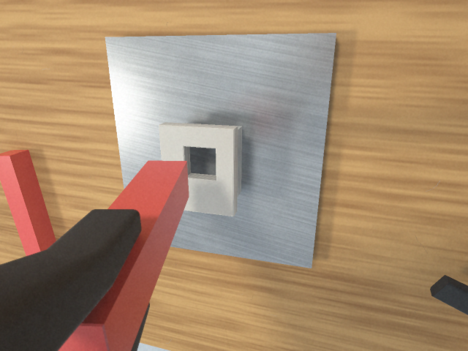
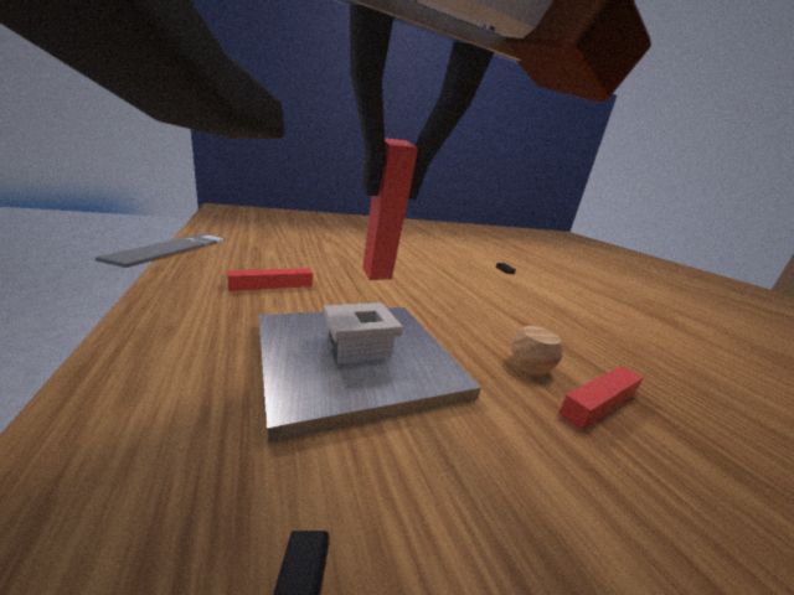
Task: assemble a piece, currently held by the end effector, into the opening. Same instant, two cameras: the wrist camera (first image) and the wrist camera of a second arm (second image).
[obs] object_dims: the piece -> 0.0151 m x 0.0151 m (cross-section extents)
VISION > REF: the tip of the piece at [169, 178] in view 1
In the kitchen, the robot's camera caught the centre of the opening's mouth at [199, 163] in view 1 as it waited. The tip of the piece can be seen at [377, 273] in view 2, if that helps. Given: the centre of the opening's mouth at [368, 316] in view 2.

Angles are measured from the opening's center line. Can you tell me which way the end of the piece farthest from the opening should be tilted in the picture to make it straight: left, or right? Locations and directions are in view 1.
Left

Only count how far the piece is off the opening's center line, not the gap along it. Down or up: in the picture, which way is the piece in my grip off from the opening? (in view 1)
up

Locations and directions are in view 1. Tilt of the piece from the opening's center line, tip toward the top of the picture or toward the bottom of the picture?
Up

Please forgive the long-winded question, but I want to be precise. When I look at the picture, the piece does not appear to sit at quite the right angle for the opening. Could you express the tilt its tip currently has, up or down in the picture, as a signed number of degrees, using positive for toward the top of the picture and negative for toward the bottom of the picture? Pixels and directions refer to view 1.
+3°

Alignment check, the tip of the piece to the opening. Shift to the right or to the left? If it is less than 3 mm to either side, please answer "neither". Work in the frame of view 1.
neither

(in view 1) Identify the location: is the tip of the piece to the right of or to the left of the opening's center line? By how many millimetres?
2.0 mm left

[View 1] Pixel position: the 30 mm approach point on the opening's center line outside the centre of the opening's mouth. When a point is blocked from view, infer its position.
[173, 186]

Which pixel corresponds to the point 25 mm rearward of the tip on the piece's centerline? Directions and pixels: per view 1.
[151, 208]

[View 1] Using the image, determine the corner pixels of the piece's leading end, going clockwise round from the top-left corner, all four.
[148, 160], [187, 160], [189, 196], [152, 195]

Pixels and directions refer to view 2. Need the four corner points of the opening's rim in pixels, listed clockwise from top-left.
[354, 311], [376, 310], [384, 321], [361, 322]

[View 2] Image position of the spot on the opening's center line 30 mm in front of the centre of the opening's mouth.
[373, 273]

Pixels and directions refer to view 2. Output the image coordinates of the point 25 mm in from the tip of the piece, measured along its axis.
[382, 238]

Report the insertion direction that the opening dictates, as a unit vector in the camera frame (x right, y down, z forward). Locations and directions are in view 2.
[-0.14, 0.91, 0.38]

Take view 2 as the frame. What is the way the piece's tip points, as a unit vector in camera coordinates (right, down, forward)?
[-0.17, 0.81, 0.56]

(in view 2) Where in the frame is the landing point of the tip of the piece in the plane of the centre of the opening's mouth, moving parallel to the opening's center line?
[372, 314]

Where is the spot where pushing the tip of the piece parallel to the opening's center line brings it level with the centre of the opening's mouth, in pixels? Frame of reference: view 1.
[195, 157]
